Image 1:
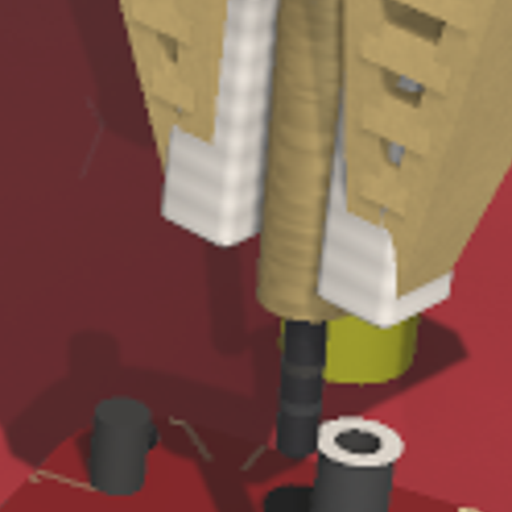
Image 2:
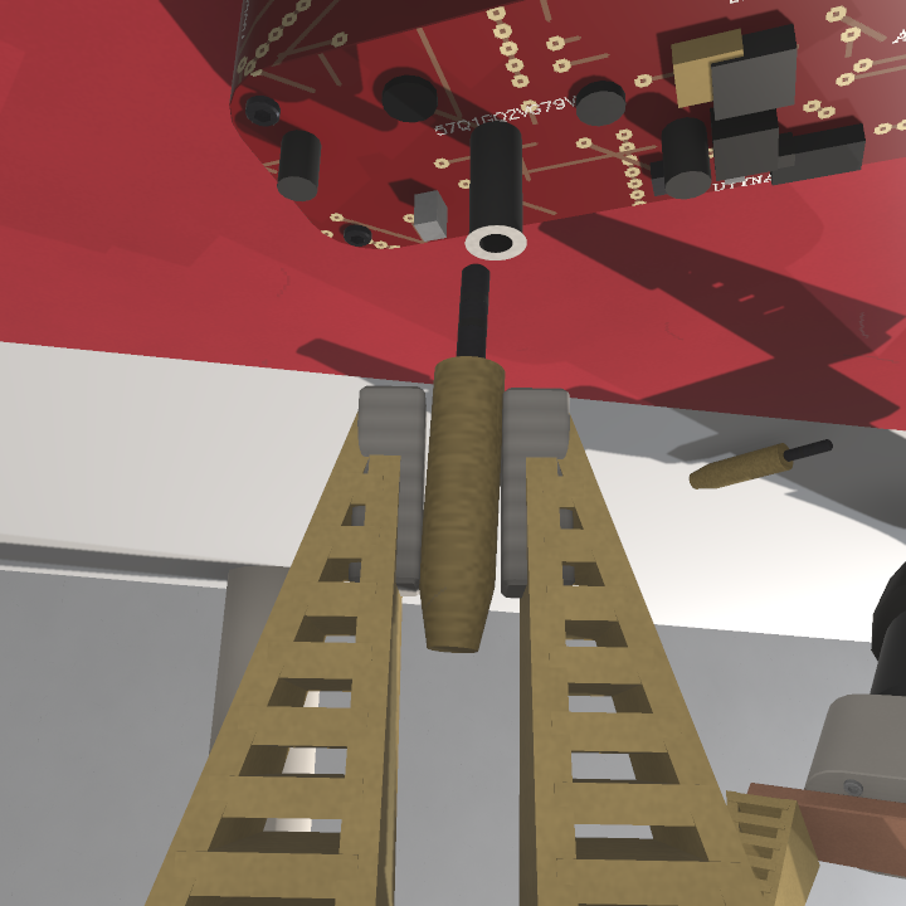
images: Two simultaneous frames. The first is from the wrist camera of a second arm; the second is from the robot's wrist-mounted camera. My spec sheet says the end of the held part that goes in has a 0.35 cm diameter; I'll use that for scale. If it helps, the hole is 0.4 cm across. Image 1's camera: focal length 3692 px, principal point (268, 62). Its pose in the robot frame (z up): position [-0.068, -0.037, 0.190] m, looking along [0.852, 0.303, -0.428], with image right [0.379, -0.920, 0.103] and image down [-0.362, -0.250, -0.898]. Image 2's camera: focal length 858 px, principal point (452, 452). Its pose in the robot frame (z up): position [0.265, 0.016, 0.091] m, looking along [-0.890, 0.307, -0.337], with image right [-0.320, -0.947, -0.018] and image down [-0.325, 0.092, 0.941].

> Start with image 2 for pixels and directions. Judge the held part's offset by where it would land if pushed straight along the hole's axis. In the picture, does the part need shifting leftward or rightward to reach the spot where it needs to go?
It needs shifting rightward.
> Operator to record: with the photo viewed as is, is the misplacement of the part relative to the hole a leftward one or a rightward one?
Leftward
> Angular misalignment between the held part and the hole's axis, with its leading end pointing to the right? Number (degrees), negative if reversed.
2.6
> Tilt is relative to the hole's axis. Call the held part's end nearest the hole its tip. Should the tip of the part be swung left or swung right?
It should be swung left.
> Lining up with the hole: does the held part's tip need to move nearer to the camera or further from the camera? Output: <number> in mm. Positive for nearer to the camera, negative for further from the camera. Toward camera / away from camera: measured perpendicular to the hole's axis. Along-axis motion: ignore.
5.3
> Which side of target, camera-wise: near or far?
Far.
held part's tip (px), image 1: (296, 451)
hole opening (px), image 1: (358, 442)
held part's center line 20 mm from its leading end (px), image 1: (314, 228)
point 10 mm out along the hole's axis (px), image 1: (372, 335)
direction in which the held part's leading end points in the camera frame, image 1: [-0.07, 0.91, 0.40]
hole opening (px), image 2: (495, 243)
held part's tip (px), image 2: (476, 269)
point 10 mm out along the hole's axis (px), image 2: (495, 318)
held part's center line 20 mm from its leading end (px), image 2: (466, 419)
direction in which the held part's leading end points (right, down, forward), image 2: [0.06, -0.94, 0.34]
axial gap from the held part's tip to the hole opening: 0.2 mm
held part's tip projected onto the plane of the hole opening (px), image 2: (476, 267)
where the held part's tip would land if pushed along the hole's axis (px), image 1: (295, 453)
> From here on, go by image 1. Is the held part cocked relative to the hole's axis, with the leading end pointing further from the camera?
no
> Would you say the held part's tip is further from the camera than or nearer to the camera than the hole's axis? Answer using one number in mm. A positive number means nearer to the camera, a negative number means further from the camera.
3.0
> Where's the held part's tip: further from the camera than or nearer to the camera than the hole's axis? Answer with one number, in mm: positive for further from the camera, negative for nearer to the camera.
-3.0
